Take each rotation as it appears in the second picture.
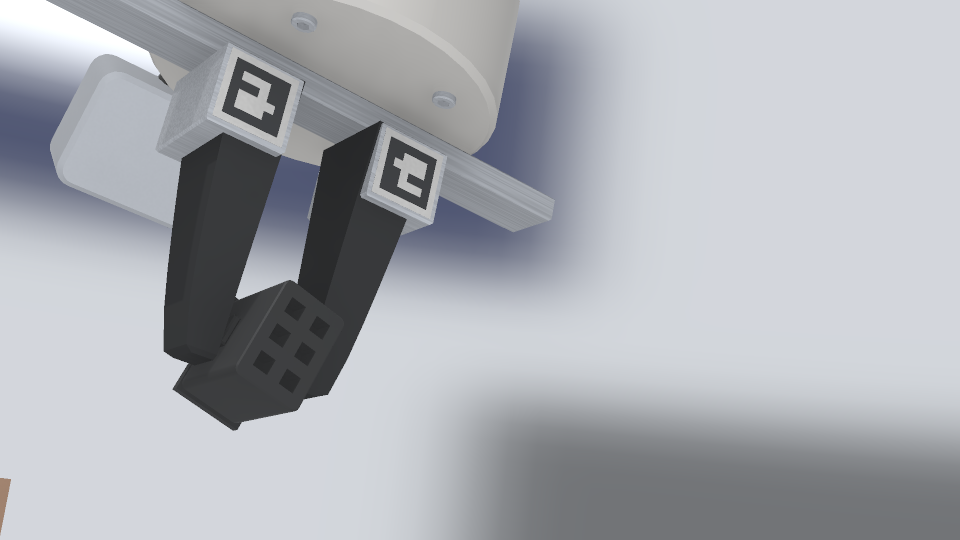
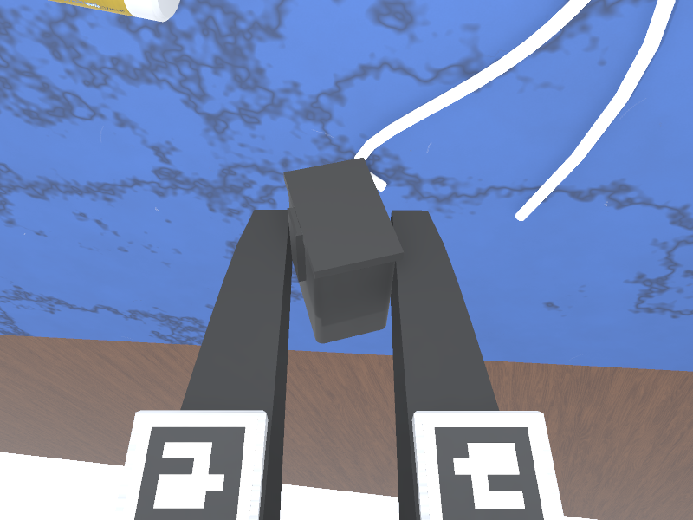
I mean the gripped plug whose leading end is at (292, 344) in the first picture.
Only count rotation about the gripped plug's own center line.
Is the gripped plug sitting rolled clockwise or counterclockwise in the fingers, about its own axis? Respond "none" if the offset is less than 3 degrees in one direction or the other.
Counterclockwise

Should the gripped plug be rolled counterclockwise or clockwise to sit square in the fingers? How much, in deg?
Clockwise, 16.0 degrees
